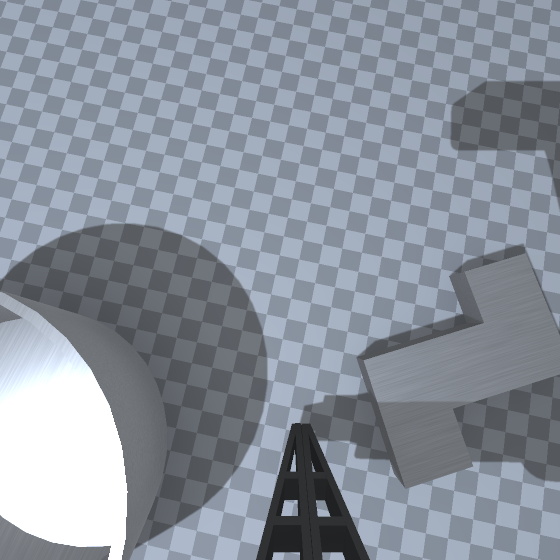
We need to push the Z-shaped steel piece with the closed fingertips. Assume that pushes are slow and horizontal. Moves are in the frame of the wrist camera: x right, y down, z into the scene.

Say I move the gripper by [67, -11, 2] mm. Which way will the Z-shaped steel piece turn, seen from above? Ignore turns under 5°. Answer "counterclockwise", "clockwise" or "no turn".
counterclockwise

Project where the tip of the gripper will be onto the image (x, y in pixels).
[452, 404]

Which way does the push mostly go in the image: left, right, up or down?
right

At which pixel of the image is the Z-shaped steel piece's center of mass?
[460, 363]

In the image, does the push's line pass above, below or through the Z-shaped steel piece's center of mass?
Below it
